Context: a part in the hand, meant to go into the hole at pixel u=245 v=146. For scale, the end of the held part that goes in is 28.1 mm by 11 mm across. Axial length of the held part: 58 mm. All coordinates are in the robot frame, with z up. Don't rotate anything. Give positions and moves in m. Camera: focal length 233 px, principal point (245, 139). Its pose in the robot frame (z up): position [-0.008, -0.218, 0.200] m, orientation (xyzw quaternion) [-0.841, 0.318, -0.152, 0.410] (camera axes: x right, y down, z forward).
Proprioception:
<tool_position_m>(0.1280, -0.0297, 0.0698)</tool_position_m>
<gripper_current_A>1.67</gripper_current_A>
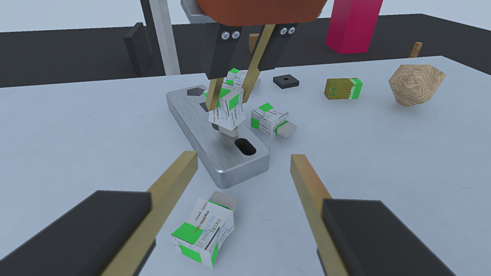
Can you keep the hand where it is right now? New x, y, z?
(0.1280, -0.0297, 0.0698)
